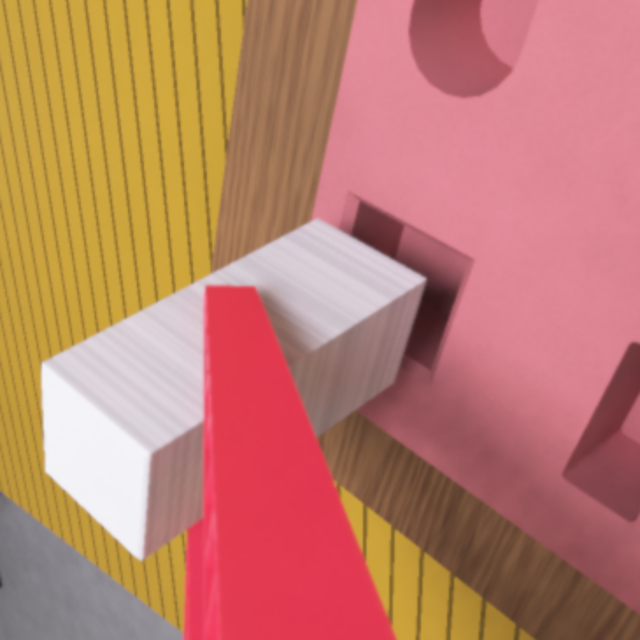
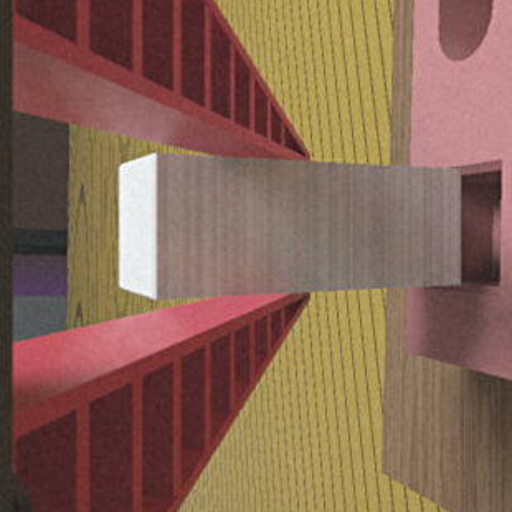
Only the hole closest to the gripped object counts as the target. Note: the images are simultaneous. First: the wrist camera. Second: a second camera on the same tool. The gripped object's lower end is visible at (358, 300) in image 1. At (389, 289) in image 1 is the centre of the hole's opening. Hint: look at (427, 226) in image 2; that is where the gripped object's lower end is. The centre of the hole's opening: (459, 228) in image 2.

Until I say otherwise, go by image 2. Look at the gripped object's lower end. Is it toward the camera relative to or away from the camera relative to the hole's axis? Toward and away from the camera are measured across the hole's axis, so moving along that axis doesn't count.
away

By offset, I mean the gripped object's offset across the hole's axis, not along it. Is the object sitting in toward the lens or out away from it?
out

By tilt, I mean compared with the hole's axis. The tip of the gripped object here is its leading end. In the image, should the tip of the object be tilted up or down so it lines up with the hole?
down

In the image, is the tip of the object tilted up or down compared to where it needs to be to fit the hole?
up

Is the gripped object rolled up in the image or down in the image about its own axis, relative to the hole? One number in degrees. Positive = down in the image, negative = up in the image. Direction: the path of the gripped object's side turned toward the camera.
+1

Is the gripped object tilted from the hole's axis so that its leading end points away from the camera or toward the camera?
away

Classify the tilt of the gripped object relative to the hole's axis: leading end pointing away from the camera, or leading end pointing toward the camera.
away
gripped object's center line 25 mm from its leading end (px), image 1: (275, 351)
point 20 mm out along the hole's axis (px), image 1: (323, 321)
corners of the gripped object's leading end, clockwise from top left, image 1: (321, 220), (425, 278), (394, 378), (300, 318)
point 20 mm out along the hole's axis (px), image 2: (389, 225)
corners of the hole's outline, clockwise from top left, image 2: (429, 178), (496, 168), (494, 287), (426, 281)
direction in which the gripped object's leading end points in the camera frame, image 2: [0.87, 0.00, 0.49]
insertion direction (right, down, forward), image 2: [0.90, 0.04, 0.44]
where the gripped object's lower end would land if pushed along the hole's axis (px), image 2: (457, 228)
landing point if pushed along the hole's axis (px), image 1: (385, 286)
